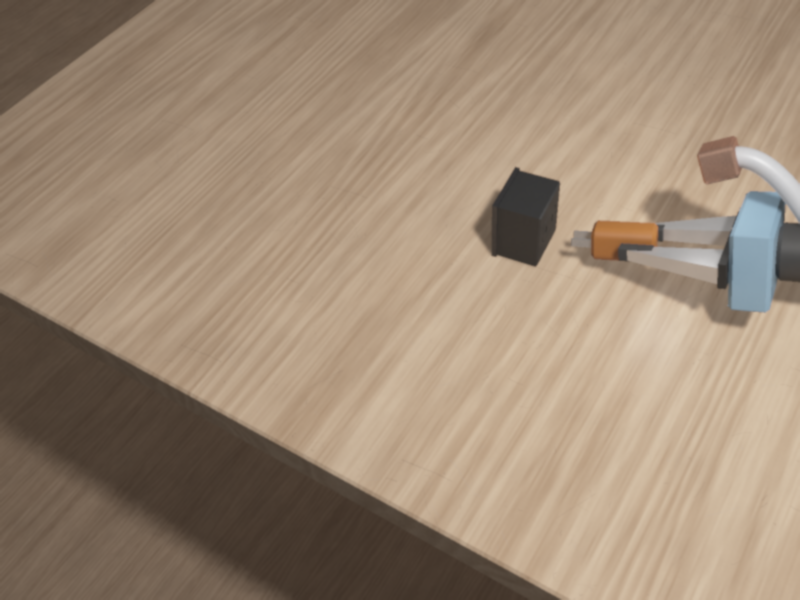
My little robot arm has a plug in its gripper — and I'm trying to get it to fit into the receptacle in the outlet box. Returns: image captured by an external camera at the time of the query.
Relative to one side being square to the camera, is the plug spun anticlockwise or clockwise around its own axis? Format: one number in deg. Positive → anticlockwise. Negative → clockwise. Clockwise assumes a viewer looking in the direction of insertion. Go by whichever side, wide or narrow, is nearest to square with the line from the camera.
+27

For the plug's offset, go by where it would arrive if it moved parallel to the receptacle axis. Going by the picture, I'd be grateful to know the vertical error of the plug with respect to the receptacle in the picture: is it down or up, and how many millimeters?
Down, 6 mm

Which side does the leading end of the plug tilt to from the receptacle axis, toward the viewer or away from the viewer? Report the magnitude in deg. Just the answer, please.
Toward, 1 degree

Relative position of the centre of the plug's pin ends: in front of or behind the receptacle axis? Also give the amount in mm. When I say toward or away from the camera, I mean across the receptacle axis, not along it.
Can't tell exactly from this view: probably between 12 mm in front and 4 mm behind. I'd look again from closer, or from another side.
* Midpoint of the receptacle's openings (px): (549, 223)
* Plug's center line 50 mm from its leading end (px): (640, 242)
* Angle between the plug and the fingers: 8 degrees
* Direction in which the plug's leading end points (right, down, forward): [-0.94, -0.08, 0.33]
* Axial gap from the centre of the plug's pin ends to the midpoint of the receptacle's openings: 21 mm
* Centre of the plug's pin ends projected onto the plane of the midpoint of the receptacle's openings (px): (546, 230)
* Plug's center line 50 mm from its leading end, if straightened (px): (637, 257)
